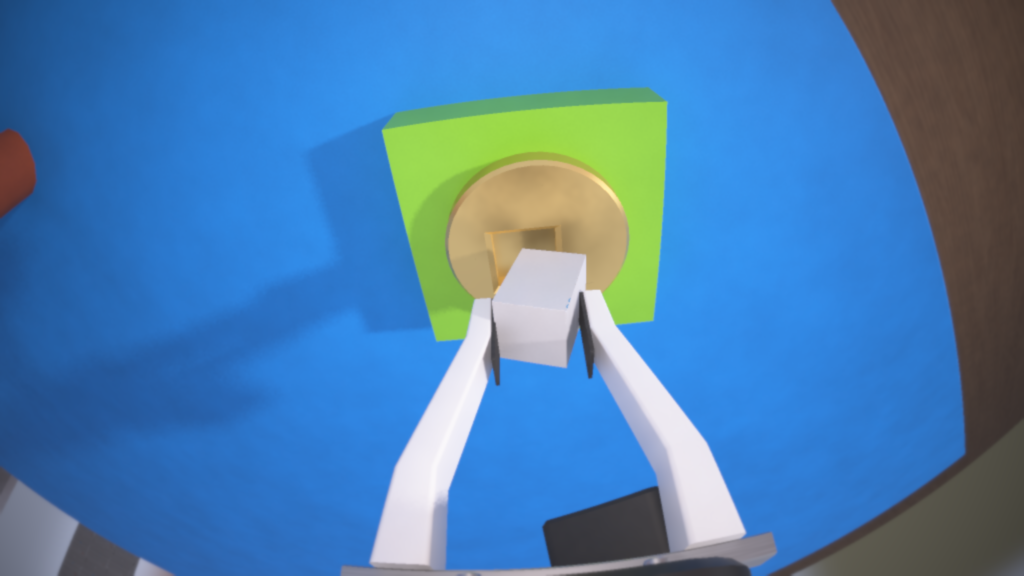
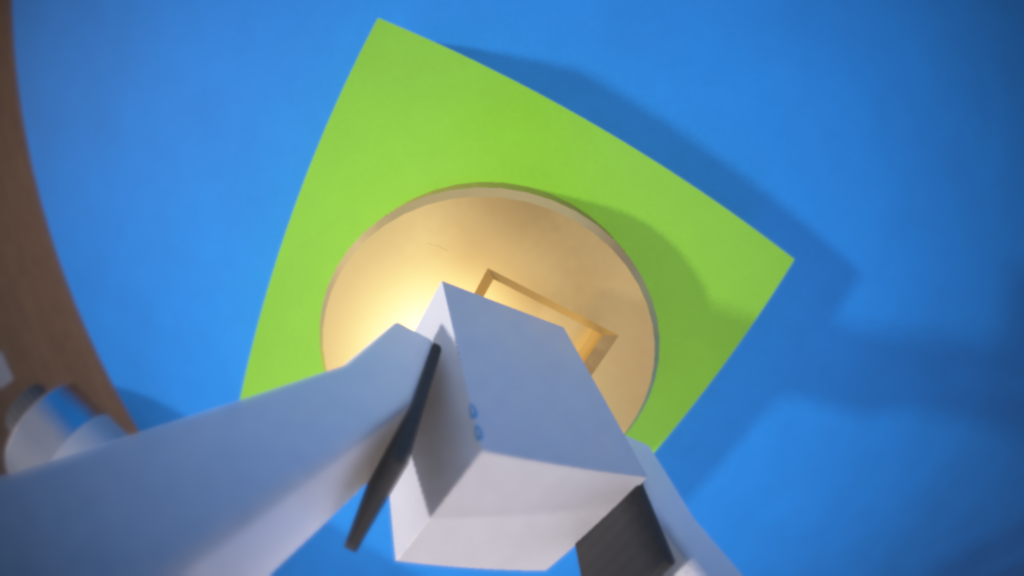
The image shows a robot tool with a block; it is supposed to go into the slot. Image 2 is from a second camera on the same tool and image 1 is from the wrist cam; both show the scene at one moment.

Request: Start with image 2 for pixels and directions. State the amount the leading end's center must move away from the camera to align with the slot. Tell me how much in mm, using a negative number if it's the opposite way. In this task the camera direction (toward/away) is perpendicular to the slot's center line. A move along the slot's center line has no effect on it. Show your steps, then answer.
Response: Image 2: leading end at x=472, y=359, slot at x=519, y=362
Image 1: leading end at x=554, y=278, slot at x=525, y=261
Let g be the gap along the axis, d the offset away from image 2's camera, and s the offset to the right in image 2
s ≈ -8.1 mm
In image 2 it looks -0.4 mm out along the axis: 0.48 g + 0.87 d + 0.08 s = -0.4
In image 1 it looks 6.9 mm out along the axis: 0.55 g - 0.76 d + 0.34 s = 6.9
Solving: g = 10.2 mm, d = -5.3 mm
Answer: 5.3
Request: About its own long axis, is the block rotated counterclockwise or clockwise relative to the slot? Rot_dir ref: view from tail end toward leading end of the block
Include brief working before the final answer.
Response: Across its leading end, its midline runs from x=410, y=338 to x=528, y=376
Matched to the slot, that would run from x=409, y=340 to x=529, y=374
So it's rolled about 2° clockwise
Answer: clockwise
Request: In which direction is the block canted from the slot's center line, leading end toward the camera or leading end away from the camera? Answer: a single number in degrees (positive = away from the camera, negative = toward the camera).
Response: -10
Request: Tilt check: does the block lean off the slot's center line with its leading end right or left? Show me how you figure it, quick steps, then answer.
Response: Leading end at x=472, y=359
30 mm back along its center line: x=518, y=517
If it were straight, that would be at x=446, y=490
The difference has a component of 74.0 px right
At about 9.06 px/mm, that's 74.0 / 9.06 = 8.2 mm
Its tail end leans asin(8.2 / 30) = 16° that way, so its leading end points left
Answer: left
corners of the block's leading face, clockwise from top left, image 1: x=522, y=248, x=586, y=254, x=585, y=307, x=526, y=300
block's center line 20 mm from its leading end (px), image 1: x=539, y=313
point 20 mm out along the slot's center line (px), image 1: x=528, y=294
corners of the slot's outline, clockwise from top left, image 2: x=492, y=282, x=604, y=339, x=542, y=428, x=438, y=382
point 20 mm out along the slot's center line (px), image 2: x=518, y=426
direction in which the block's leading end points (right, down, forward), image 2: [-0.24, -0.50, 0.83]
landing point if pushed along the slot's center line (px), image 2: x=478, y=332
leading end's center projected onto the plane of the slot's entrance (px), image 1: x=552, y=262
